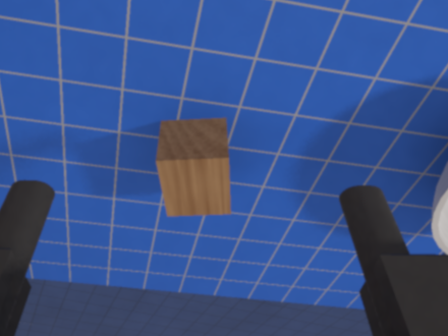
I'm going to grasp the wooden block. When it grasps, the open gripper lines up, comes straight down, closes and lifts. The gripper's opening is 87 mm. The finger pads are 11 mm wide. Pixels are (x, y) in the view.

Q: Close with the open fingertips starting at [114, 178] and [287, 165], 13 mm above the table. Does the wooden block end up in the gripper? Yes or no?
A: Yes
